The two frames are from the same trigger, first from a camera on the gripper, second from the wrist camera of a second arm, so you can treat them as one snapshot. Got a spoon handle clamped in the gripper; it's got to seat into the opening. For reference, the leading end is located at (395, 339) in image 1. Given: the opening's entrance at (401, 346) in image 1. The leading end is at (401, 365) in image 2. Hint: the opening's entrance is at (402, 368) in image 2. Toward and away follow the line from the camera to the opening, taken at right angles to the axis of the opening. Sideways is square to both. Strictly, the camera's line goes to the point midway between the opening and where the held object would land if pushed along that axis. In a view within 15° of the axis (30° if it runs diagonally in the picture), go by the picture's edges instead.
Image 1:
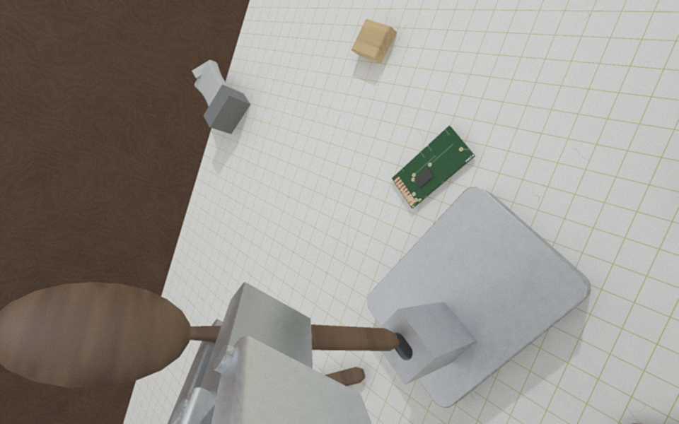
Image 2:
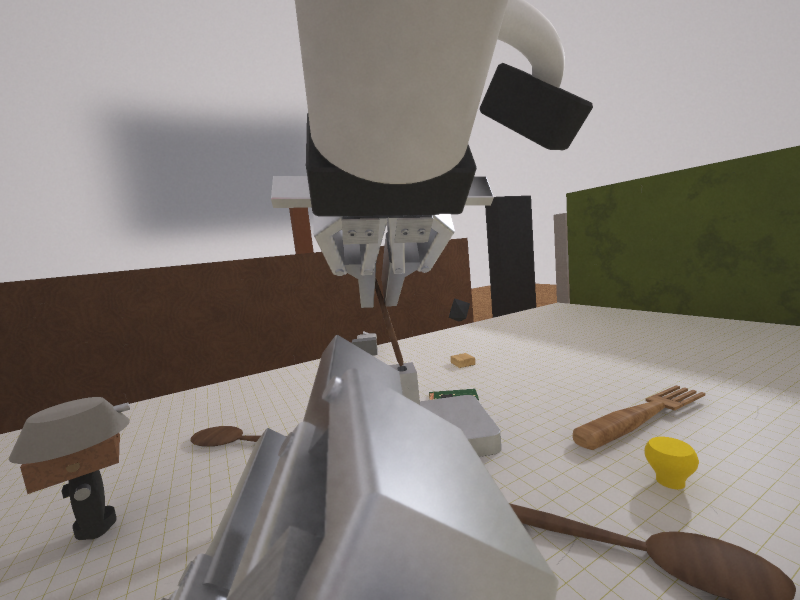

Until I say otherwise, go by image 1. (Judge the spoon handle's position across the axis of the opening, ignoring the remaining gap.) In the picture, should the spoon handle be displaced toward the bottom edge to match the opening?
Yes
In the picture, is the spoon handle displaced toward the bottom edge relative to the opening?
No
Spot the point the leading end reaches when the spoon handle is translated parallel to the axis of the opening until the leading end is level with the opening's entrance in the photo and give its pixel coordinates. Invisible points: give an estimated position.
(397, 339)
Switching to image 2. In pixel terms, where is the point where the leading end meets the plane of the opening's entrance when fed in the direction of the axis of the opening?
(402, 367)
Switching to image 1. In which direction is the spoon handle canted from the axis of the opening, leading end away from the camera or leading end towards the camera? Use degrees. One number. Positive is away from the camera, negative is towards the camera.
-17
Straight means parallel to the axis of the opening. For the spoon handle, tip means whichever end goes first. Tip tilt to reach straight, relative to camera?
17° away from the camera.
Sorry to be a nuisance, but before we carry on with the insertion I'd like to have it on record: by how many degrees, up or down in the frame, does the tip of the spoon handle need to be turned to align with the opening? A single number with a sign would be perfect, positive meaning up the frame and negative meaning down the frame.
+13°
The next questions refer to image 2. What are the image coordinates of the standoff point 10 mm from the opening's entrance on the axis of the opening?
(400, 353)
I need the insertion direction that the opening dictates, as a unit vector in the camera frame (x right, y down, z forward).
[0.10, 0.98, 0.14]
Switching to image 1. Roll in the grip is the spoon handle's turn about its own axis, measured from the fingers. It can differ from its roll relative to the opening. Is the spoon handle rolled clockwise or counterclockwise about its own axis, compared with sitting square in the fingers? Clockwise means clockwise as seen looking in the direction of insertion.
clockwise
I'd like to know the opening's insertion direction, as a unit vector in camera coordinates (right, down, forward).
[0.62, 0.11, 0.77]
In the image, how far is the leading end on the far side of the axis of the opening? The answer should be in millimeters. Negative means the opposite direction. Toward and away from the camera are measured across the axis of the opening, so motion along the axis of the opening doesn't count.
0.9
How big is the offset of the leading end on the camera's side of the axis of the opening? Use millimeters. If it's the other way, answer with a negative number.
-0.9
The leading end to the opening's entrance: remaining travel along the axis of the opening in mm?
1.0 mm
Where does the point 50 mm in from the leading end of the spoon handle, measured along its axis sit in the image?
(262, 335)
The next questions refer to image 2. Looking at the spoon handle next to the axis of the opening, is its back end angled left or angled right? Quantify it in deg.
left, 12°
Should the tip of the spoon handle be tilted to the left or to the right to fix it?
The tip should be tilted to the left.
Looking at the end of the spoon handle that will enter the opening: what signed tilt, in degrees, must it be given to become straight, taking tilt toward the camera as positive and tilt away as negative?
-18°
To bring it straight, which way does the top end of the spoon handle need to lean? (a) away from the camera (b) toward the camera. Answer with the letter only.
b
